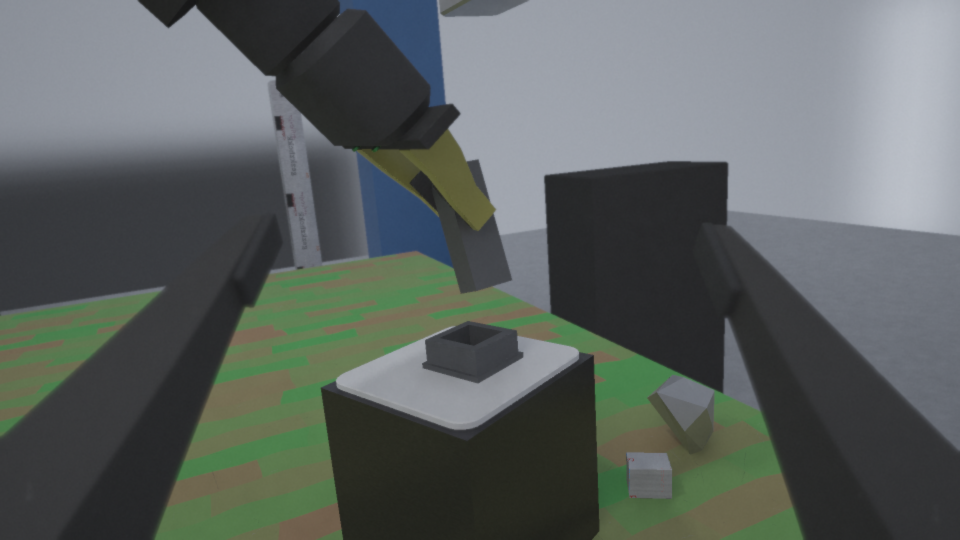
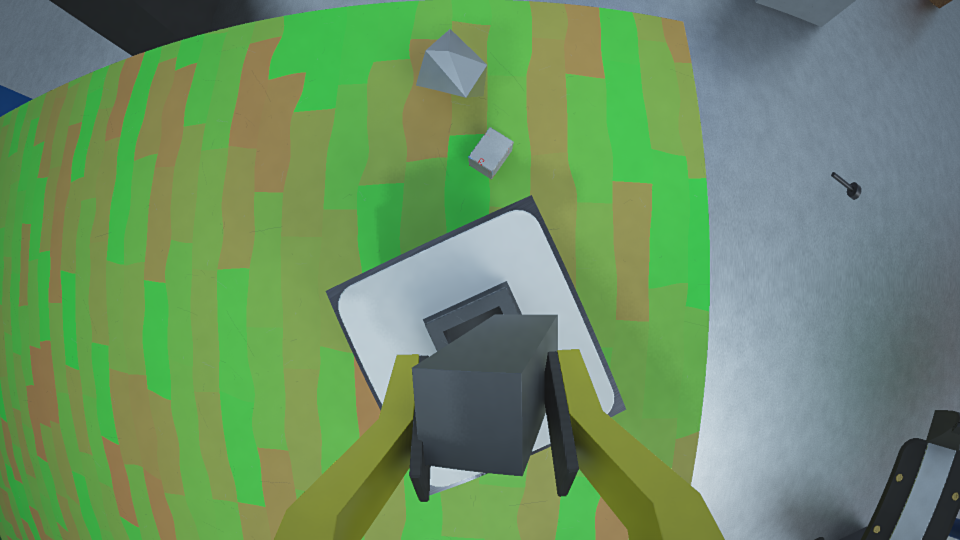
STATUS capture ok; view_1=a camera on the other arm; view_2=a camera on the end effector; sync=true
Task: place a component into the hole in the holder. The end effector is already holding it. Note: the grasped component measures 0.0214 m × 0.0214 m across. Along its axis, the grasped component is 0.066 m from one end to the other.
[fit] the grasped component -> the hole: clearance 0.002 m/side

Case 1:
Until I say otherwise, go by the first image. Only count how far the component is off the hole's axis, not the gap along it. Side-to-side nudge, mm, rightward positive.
-10 mm
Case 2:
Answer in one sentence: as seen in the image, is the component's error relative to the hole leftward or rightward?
Its error is rightward.
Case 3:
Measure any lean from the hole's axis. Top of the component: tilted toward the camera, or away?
Away
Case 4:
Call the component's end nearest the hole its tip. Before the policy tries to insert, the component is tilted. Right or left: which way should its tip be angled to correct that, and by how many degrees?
Left, 11 degrees
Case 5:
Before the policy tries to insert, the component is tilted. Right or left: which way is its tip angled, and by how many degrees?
Right, 11 degrees
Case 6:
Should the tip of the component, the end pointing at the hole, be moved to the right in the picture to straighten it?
No
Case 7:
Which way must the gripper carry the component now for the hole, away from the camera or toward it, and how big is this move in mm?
Away from the camera, 11 mm.
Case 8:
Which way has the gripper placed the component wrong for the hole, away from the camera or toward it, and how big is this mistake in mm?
Toward the camera, 11 mm.
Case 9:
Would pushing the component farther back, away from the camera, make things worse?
No
